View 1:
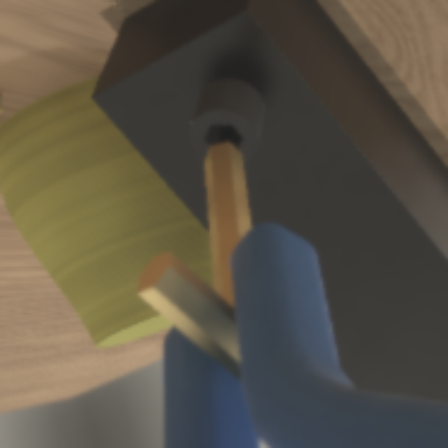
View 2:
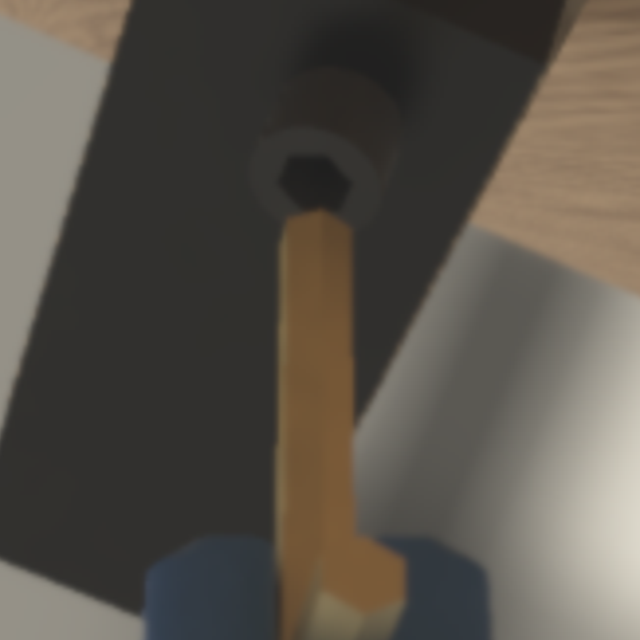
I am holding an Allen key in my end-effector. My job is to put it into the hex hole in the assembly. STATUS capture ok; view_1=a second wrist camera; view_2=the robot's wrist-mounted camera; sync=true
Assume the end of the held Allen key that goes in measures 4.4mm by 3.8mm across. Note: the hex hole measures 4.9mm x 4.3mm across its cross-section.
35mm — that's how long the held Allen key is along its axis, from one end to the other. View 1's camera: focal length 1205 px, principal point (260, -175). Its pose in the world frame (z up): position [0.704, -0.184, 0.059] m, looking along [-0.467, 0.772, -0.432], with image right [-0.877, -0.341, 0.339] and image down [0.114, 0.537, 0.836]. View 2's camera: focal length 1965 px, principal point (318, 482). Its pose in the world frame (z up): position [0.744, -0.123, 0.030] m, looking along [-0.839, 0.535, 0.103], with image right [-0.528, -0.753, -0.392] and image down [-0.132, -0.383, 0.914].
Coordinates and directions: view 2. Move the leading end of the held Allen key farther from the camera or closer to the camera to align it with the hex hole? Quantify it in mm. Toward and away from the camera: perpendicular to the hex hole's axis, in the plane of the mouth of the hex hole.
0 mm
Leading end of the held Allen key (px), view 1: (223, 157)
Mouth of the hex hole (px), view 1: (223, 138)
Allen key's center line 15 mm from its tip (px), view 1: (230, 233)
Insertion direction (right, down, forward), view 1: [0.13, -0.40, 0.91]
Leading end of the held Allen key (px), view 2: (315, 232)
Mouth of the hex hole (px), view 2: (314, 183)
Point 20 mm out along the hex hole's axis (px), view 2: (223, 410)
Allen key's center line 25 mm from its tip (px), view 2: (315, 578)
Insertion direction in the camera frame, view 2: [0.25, -0.72, 0.65]
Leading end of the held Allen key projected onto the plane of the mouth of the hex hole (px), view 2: (333, 186)
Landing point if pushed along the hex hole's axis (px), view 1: (229, 132)
